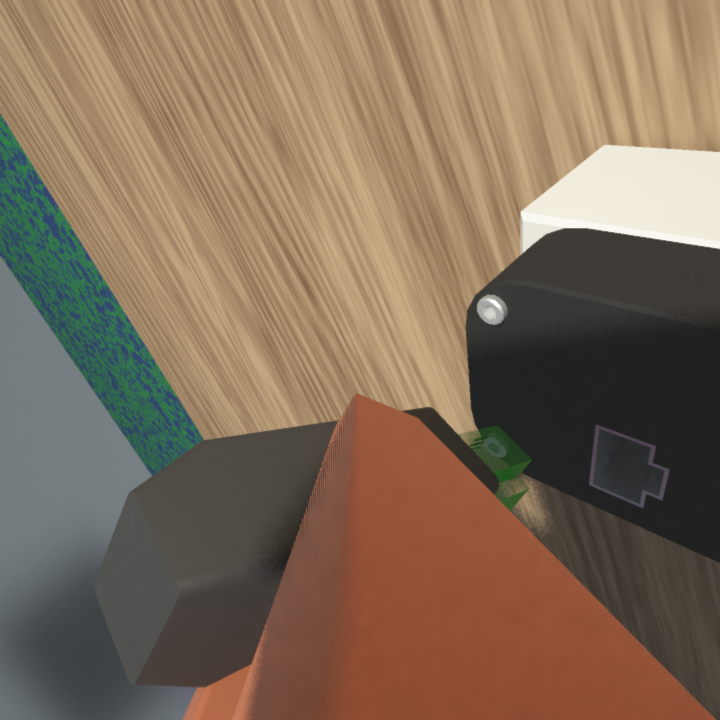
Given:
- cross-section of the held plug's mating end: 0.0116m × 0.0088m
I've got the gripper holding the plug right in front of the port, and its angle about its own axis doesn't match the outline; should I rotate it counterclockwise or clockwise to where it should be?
Rotate it 21.1° counterclockwise.

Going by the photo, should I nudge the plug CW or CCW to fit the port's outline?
Nudge it 21.1° CCW.

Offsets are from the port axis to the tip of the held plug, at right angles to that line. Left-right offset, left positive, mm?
14 mm

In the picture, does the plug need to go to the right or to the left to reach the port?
It needs to go to the right.

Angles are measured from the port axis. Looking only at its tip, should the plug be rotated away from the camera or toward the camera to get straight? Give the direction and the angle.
Toward the camera, 28.4°

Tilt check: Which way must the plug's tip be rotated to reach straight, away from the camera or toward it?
The tip must be rotated 28.4° toward the camera.

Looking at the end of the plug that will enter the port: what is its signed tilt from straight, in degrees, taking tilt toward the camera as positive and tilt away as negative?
-28.4°

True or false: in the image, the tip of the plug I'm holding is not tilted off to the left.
True

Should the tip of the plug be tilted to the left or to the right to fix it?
The tip should be tilted to the left.
